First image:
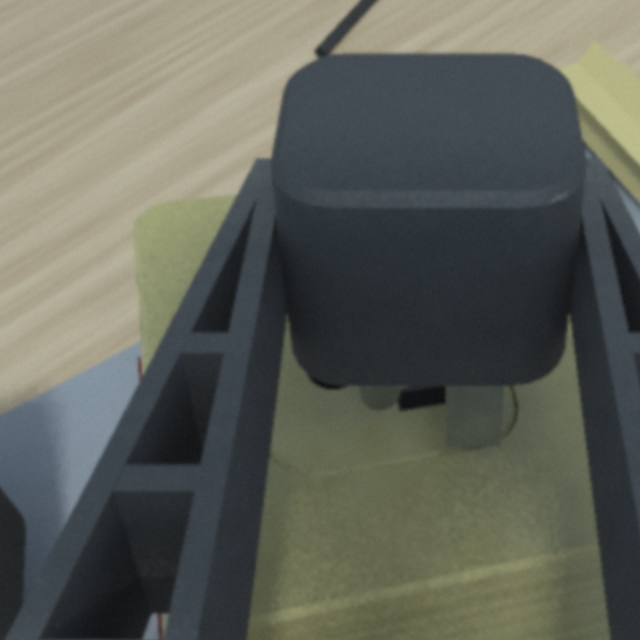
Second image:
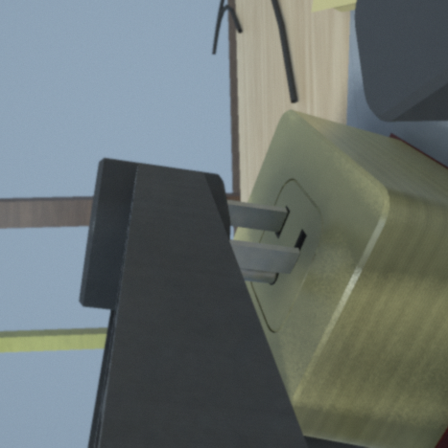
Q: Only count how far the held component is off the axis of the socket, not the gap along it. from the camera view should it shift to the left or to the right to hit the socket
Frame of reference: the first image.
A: to the left

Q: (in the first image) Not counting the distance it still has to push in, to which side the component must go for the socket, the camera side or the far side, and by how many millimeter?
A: To the far side, 7.9 mm.

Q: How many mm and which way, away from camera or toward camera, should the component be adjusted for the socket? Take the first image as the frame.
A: 7.9 mm away from the camera.

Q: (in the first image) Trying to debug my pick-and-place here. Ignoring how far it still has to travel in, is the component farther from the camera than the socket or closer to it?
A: Closer

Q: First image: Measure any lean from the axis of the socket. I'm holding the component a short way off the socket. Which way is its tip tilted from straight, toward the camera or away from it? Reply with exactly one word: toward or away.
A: away

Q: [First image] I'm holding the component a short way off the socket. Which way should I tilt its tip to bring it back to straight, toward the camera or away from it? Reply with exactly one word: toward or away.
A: toward

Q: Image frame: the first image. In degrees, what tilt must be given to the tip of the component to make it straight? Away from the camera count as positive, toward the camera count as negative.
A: -2.4°

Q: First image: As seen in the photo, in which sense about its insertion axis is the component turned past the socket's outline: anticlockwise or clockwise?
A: clockwise

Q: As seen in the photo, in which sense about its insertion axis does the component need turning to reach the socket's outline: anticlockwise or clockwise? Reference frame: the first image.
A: anticlockwise

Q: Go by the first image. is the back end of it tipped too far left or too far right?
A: left

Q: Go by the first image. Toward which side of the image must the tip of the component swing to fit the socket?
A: Left
